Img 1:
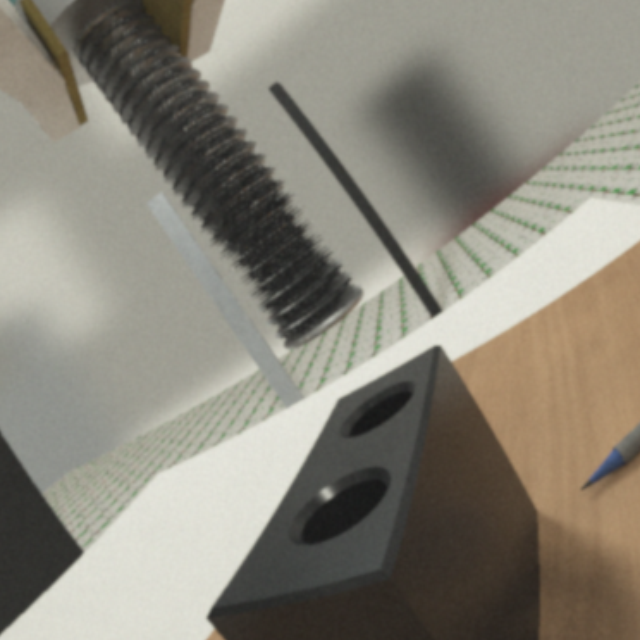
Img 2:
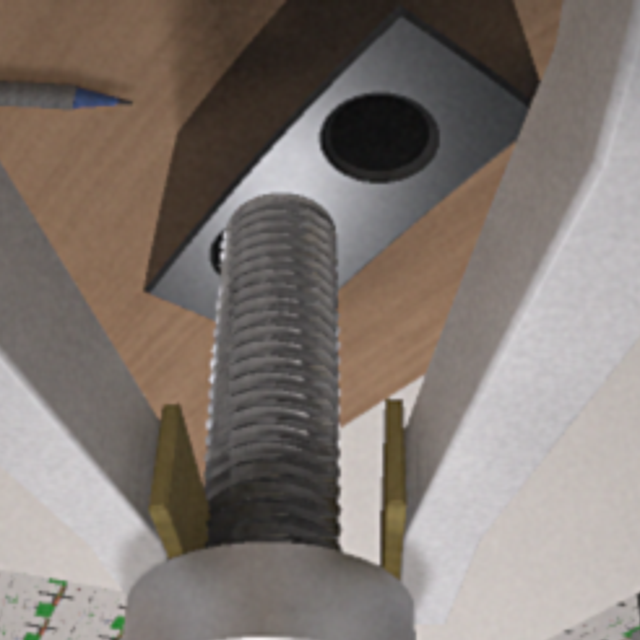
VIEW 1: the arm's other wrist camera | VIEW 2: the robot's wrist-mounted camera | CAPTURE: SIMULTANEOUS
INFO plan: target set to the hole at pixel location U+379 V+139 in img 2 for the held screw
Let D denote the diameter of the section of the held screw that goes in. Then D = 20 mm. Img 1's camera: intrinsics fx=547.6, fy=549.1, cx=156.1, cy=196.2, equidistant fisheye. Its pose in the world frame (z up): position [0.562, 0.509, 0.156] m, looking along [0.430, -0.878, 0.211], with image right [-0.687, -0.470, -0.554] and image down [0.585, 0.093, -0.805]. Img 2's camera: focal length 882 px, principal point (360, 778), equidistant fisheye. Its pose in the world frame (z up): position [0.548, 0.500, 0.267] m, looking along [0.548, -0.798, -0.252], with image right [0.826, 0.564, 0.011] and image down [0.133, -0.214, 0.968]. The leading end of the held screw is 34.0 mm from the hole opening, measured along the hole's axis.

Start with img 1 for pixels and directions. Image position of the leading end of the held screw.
(325, 322)

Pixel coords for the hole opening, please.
(339, 504)

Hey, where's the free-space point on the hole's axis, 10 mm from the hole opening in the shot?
(314, 469)

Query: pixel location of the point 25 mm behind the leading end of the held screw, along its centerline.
(252, 219)

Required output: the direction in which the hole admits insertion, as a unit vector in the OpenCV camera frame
[0.55, 0.81, -0.21]

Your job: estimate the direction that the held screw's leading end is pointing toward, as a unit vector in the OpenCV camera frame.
[0.57, 0.80, -0.21]

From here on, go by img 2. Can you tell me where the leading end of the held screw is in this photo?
(281, 231)

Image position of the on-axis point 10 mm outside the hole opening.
(380, 165)

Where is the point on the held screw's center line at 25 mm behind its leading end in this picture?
(277, 327)

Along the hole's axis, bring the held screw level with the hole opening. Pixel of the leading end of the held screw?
(288, 132)

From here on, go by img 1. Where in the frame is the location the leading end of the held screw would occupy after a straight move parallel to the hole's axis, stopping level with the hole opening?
(412, 452)

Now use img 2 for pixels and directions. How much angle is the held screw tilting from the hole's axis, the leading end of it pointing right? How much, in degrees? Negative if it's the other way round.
-0.9

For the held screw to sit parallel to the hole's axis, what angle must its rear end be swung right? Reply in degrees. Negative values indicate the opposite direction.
-0.9

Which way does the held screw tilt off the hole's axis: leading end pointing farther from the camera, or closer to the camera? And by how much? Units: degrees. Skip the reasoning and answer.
0.0 degrees

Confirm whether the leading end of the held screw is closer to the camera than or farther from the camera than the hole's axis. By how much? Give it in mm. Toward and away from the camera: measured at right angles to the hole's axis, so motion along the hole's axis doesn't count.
1.8 mm closer

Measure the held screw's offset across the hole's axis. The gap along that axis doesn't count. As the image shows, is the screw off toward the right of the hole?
No
